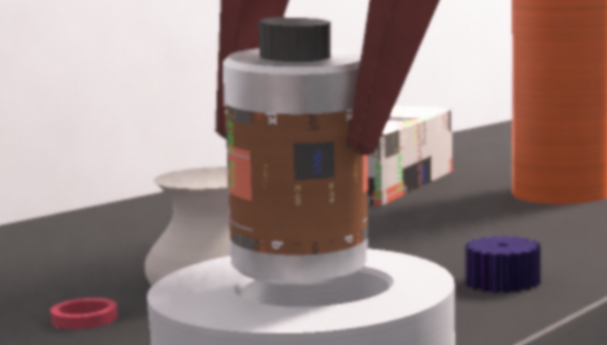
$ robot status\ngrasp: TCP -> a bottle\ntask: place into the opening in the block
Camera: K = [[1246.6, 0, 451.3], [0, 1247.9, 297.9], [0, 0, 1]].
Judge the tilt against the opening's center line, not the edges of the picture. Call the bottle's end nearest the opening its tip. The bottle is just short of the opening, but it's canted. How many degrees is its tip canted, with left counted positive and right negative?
+2°
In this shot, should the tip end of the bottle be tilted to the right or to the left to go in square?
It should be tilted to the right.
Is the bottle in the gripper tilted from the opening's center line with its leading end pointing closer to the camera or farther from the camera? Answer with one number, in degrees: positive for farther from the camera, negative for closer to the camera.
3
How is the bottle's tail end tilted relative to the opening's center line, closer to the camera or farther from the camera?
closer
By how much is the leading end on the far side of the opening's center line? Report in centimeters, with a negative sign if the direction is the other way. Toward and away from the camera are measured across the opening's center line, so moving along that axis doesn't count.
-0.73
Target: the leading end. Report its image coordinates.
(299, 264)
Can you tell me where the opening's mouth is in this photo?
(314, 283)
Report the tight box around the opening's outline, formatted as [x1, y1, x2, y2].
[239, 264, 388, 305]
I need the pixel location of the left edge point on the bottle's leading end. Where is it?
(236, 265)
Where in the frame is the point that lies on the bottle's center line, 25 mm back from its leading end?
(298, 197)
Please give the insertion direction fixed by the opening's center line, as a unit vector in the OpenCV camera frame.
[0.01, 0.96, 0.29]
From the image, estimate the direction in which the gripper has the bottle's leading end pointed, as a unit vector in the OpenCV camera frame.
[-0.02, 0.94, 0.33]
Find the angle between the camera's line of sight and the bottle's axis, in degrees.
72
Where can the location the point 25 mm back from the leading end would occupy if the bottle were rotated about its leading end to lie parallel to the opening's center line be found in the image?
(296, 197)
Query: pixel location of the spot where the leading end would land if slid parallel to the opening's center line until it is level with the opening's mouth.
(300, 289)
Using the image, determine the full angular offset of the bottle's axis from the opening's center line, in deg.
3
